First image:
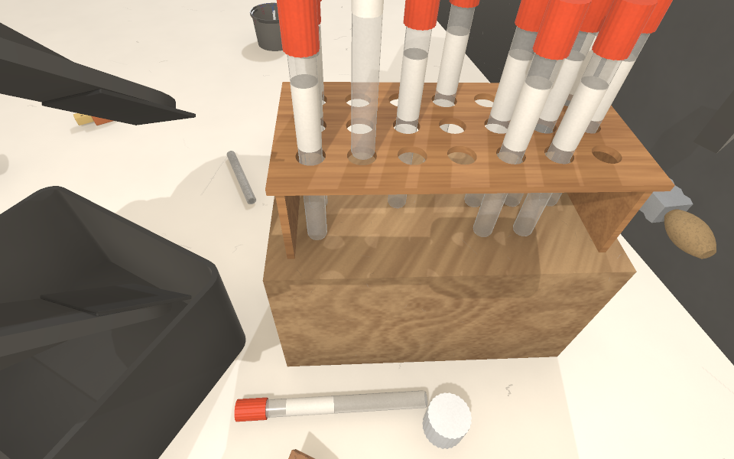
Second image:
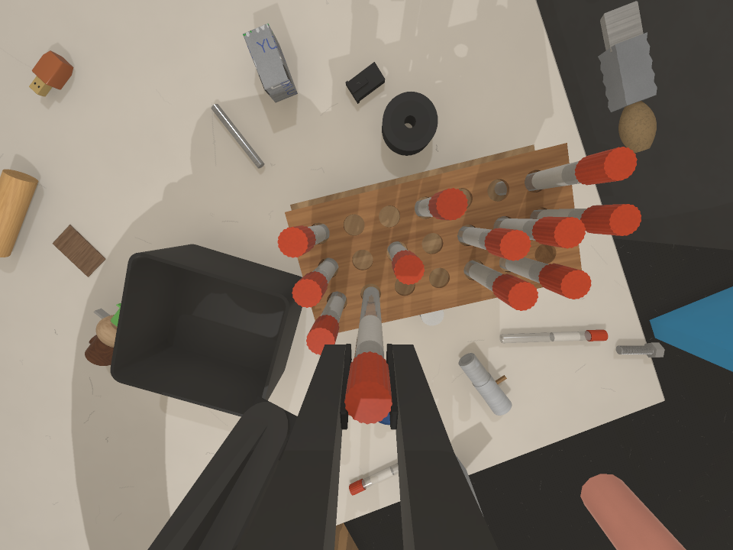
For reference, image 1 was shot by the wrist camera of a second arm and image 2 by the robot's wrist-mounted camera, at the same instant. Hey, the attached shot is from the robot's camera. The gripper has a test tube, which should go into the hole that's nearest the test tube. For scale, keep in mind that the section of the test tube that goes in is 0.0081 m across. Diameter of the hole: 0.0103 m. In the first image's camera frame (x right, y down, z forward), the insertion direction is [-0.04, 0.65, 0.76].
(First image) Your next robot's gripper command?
It's lined up and straight, so push it straight in.
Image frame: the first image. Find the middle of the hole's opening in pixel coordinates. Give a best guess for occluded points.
(361, 155)
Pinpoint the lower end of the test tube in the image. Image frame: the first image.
(362, 152)
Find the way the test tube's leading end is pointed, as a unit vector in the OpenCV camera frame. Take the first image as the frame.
[-0.03, 0.65, 0.76]
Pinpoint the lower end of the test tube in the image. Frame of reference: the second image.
(371, 294)
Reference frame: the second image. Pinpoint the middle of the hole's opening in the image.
(370, 293)
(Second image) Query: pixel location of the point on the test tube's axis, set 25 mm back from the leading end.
(370, 308)
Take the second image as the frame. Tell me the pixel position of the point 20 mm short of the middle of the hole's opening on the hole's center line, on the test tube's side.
(370, 304)
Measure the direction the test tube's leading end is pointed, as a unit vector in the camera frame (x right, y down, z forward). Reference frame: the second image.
[0.01, -0.19, 0.98]
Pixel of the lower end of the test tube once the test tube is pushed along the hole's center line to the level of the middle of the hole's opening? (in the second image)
(371, 293)
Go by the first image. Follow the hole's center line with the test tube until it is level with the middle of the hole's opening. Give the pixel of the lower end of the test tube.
(362, 155)
